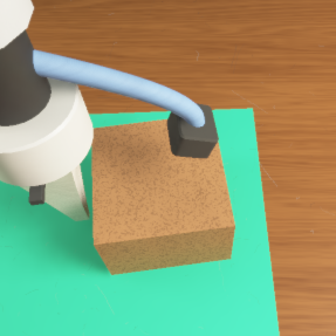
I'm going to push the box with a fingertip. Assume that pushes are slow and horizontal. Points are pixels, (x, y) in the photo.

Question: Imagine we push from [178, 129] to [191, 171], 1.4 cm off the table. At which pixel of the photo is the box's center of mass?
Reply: [162, 194]

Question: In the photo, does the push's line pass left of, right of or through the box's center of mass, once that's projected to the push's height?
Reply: Right of it

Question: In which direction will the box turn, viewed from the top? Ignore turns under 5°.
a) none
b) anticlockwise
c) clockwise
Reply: c
